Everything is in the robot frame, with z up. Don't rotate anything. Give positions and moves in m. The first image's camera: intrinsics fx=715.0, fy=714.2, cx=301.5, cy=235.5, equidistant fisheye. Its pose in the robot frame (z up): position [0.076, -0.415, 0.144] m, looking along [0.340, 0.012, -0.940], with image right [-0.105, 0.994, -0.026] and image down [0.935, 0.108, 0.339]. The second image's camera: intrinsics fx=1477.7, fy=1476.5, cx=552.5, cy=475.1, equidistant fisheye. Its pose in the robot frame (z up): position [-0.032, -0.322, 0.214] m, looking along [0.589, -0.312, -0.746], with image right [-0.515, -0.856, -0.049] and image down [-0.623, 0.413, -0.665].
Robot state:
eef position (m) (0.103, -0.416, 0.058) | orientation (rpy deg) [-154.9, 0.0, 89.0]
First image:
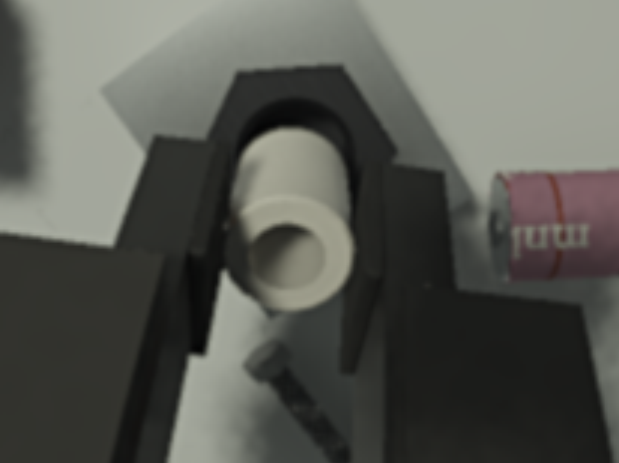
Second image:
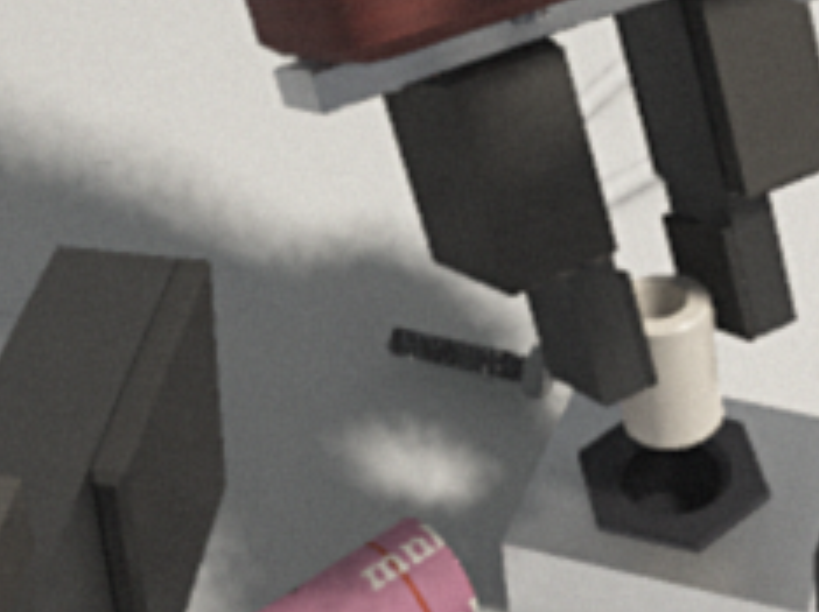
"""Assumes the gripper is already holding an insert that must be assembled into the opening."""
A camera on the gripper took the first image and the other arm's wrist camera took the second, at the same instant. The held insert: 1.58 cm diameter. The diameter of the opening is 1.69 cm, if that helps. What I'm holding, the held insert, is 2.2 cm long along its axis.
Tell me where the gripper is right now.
(0.103, -0.416, 0.058)
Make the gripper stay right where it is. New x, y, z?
(0.103, -0.416, 0.058)
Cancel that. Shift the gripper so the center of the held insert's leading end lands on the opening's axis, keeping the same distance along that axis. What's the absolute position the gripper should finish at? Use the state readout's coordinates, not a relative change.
(0.103, -0.416, 0.058)
